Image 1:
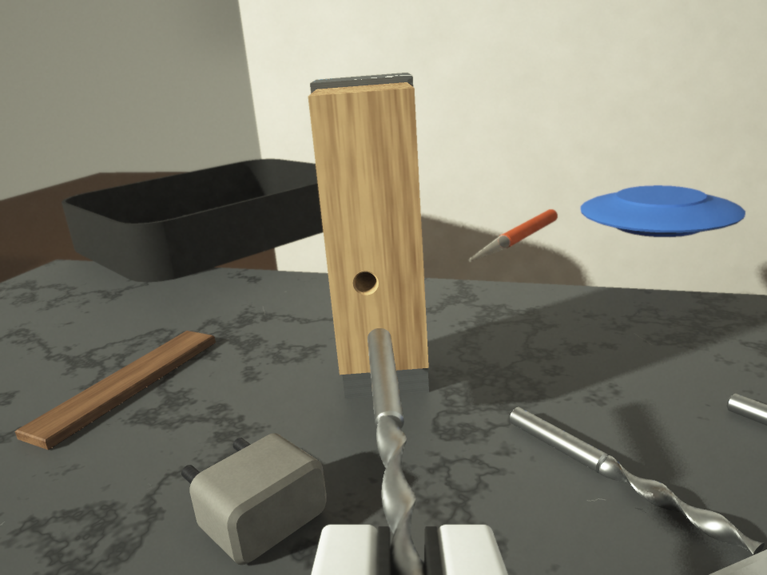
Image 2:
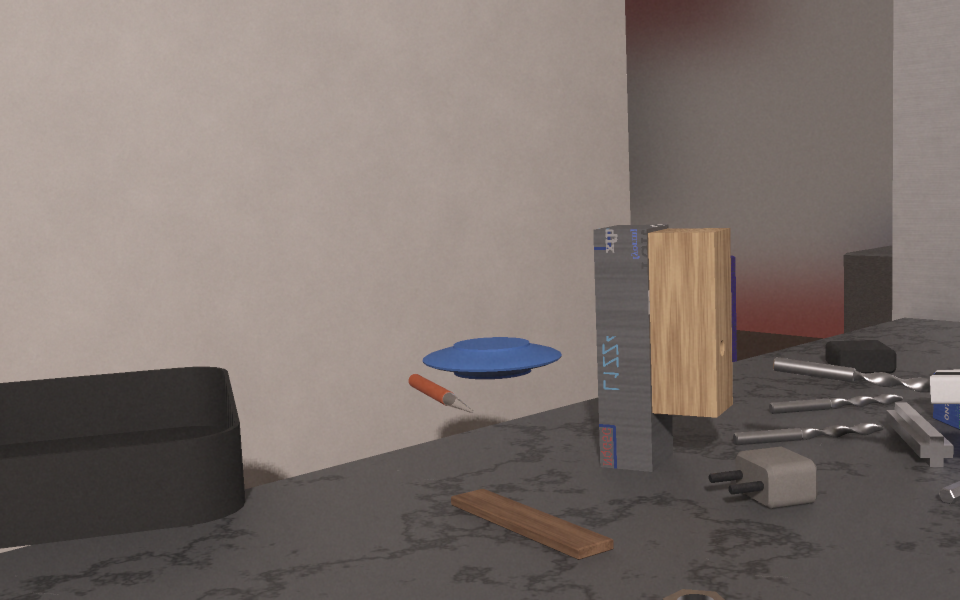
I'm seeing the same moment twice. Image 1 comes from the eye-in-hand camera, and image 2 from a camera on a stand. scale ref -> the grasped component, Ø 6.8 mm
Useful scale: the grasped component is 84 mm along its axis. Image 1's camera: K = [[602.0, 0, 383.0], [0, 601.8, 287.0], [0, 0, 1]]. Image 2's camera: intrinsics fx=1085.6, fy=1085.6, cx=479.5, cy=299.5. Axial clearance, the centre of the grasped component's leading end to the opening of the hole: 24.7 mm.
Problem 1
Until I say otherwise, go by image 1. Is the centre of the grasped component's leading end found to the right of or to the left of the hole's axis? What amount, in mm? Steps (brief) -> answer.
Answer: Leading end at (379, 336), hole at (365, 283)
Gap along the axis ≈ 24.7 mm
Pushed straight in, it lands at (377, 303)
Its miss has a component of 11.2 px to the right
Scale that way ≈ 3.09 px/mm
Offset = 11.2 / 3.09 = 3.6 mm
Final answer: right, 3.6 mm
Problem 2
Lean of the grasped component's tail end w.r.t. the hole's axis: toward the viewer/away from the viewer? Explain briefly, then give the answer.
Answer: If it were straight, the grasped component would be seen about 26° from end-on
It's seen about 32° from end-on
Its tail end leans 32 - 26 = 6° away from the viewer, so its leading end points toward the viewer
Final answer: away
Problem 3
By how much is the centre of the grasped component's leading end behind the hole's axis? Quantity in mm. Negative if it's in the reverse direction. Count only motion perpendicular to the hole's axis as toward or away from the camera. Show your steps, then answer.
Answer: Image 1: leading end at (379, 336), hole at (365, 283)
Image 2: leading end at (774, 363), hole at (722, 348)
Let g be the gap along the axis, d the offset away from image 1's camera, and s the offset to the right in image 1
s ≈ 3.6 mm
In image 1 it looks 15.5 mm out along the axis: 0.36 g + 0.93 d - 0.02 s = 15.5
In image 2 it looks 25.0 mm out along the axis: 0.97 g + 0.03 d + 0.25 s = 25.0
Solving: g = 24.6 mm, d = 7.2 mm
Final answer: 7.2
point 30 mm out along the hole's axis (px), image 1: (365, 322)
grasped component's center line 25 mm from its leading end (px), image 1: (385, 390)
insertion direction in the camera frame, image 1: [-0.03, -0.37, 0.93]
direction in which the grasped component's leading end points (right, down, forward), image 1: [-0.07, -0.46, 0.88]
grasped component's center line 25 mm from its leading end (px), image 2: (826, 371)
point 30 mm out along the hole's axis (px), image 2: (783, 350)
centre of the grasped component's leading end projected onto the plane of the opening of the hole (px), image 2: (724, 361)
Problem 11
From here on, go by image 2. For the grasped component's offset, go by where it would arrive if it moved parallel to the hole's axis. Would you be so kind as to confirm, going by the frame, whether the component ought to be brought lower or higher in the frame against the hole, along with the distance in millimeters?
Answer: Higher, 6.7 mm
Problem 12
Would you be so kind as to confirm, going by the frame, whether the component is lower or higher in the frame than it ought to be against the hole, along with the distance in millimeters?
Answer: Lower, 6.7 mm
